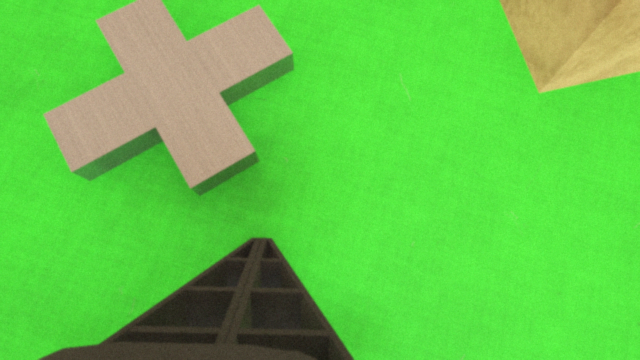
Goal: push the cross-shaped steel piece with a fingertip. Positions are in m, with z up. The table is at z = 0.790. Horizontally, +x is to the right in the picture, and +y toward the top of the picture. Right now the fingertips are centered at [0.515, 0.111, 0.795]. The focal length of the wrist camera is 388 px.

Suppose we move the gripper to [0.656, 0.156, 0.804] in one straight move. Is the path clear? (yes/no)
yes
